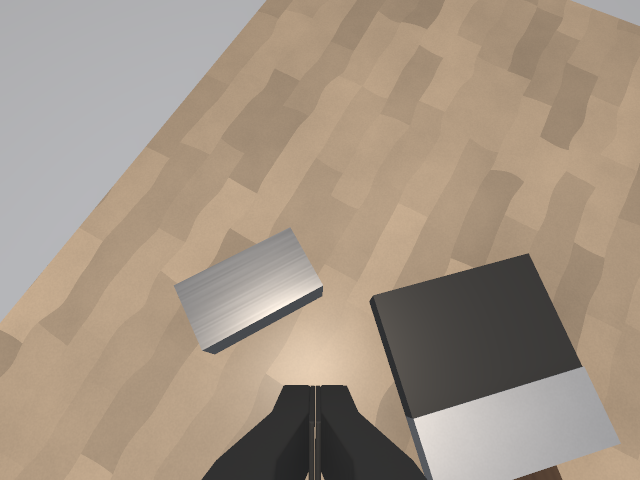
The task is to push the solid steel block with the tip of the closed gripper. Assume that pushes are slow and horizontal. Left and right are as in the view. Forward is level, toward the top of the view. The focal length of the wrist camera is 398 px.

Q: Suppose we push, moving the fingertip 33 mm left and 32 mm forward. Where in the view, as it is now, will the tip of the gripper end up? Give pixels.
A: (227, 320)

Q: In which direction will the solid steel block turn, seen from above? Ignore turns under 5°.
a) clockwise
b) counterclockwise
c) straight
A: a
